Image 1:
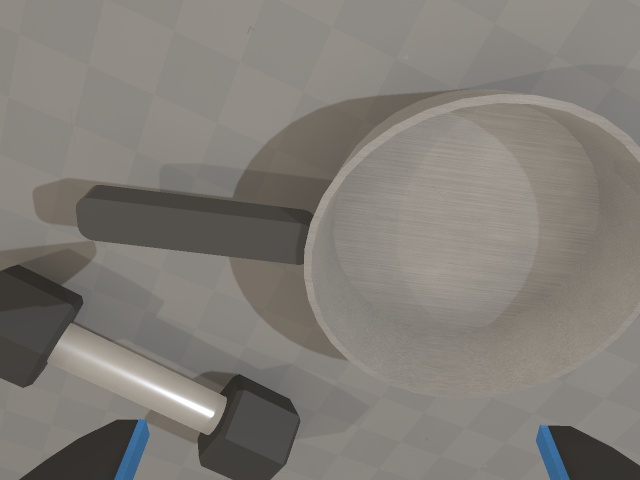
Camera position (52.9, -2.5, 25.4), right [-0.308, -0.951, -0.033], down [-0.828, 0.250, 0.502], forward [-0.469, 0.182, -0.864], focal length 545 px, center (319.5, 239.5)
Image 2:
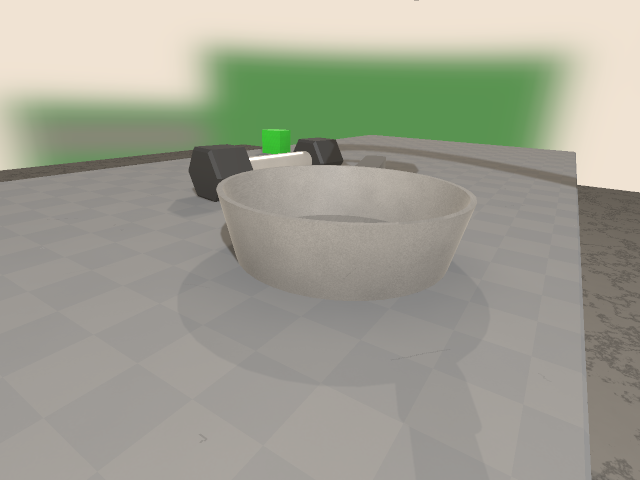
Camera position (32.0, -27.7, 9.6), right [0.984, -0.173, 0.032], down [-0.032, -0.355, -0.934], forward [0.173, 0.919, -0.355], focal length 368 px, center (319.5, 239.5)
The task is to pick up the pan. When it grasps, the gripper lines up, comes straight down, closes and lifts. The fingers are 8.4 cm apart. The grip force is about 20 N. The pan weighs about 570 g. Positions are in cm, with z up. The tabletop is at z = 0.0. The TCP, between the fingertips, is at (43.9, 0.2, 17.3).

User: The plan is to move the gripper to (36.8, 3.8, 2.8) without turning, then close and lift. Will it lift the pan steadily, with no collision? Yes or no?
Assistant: No

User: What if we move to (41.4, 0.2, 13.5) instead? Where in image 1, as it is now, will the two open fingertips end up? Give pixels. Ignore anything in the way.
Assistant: (224, 382) and (507, 386)

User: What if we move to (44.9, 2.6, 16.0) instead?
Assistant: (58, 372) and (410, 375)

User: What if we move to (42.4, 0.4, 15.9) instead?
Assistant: (183, 422) and (517, 427)

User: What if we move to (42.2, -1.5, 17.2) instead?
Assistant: (249, 458) and (620, 464)
